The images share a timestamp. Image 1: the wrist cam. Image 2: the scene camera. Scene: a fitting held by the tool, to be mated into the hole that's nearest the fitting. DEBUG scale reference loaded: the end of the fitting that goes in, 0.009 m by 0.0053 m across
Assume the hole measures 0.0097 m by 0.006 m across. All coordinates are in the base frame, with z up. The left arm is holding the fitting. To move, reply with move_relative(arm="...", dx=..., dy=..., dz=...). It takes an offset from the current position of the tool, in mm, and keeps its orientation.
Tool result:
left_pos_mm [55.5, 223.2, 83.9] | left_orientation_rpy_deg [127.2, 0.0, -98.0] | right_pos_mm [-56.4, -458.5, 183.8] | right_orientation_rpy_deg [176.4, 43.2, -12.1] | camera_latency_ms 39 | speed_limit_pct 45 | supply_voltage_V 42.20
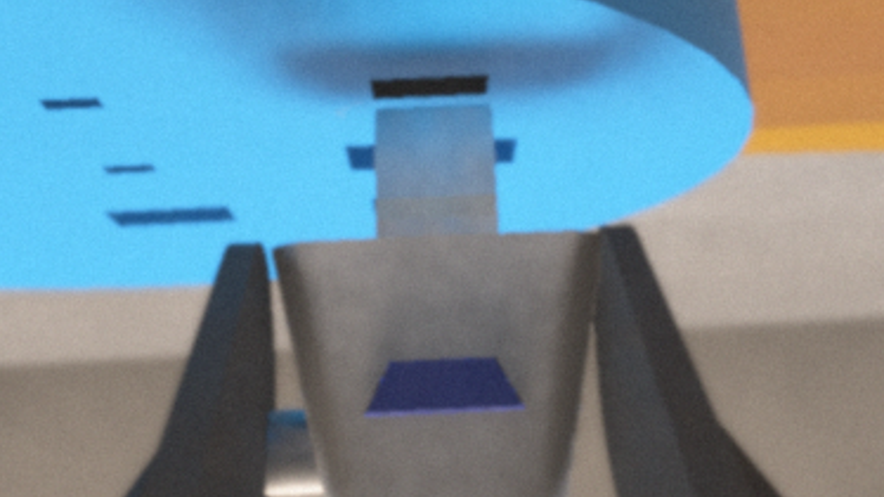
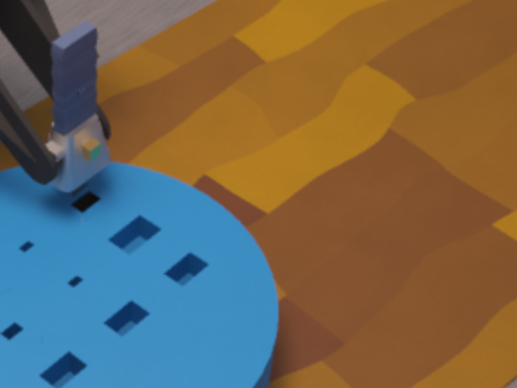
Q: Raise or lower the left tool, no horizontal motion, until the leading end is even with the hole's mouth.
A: move_relative(arm="left", dx=0.0, dy=0.0, dz=-3.7)
